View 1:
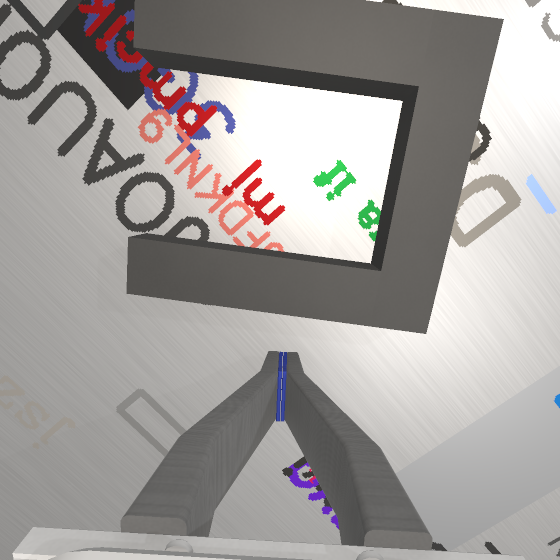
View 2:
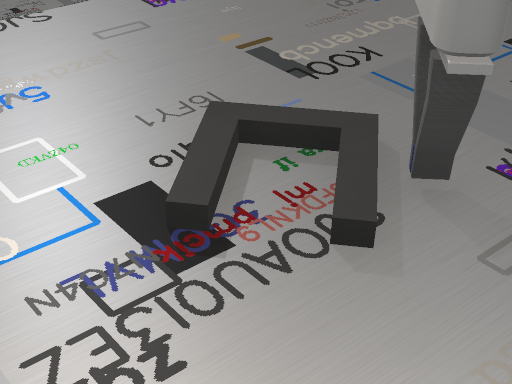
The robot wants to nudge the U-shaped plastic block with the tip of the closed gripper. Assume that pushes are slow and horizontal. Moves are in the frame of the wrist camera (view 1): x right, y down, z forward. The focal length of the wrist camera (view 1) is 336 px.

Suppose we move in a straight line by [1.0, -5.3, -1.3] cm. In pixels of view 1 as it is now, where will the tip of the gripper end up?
[307, 251]

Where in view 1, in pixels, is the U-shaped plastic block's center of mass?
[322, 176]

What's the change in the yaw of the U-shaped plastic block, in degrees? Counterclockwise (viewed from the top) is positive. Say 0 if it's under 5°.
0

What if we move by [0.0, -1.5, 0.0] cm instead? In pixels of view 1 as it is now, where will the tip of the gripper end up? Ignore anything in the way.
[282, 340]

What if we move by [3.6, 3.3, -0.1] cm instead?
[363, 449]
